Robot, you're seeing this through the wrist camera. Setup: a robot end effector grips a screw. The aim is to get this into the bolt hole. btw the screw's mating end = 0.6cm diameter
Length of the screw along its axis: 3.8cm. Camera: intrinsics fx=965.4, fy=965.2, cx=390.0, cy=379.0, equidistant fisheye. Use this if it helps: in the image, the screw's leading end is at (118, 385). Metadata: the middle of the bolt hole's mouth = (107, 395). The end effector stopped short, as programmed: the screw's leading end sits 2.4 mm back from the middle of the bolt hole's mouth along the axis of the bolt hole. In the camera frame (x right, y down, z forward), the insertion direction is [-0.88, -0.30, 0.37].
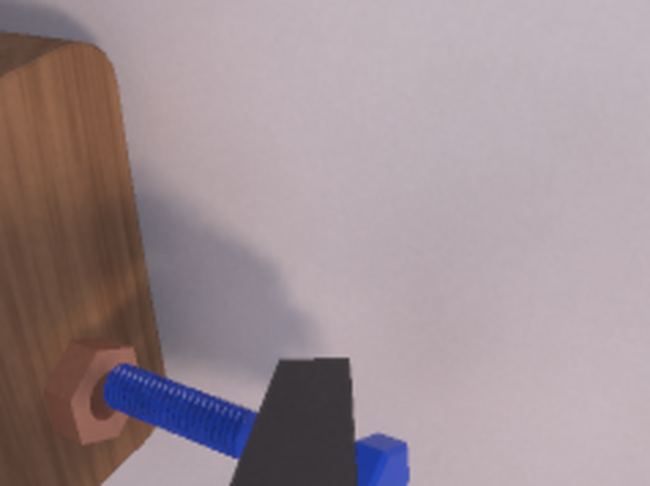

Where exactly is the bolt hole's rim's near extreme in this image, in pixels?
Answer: (92, 389)
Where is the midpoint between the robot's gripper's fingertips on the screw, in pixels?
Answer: (321, 424)
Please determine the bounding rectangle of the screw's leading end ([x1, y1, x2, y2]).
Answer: [102, 362, 134, 407]
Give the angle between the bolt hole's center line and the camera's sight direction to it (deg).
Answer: 53 degrees
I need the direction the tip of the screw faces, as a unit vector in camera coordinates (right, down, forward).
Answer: [-0.88, -0.28, 0.39]
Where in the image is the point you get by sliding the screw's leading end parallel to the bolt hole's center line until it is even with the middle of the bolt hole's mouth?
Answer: (104, 379)
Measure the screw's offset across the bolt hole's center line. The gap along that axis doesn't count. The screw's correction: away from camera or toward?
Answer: Away from the camera.
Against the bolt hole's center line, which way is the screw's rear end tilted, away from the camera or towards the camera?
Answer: Towards
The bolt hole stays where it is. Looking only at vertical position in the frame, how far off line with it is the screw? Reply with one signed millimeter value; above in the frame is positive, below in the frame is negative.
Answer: +1.7 mm
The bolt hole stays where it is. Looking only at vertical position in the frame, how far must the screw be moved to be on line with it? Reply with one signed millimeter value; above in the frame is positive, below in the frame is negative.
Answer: -1.7 mm
